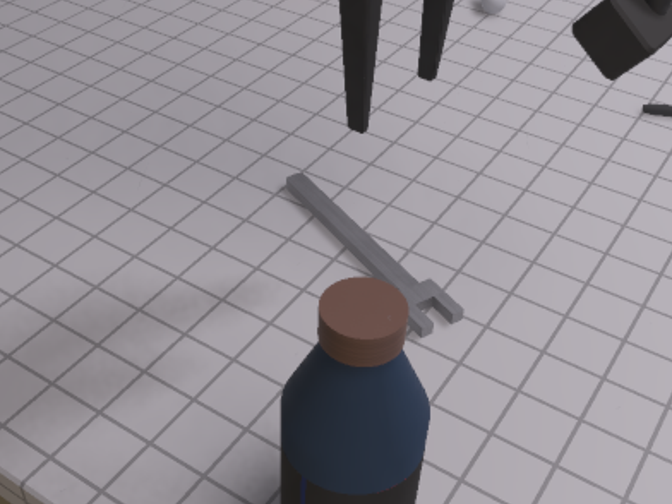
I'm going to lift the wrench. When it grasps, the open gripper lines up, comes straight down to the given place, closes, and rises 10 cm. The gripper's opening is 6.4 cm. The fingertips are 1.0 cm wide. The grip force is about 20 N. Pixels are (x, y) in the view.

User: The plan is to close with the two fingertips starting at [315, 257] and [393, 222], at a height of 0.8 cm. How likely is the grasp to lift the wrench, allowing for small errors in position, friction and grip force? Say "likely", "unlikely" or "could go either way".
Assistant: could go either way
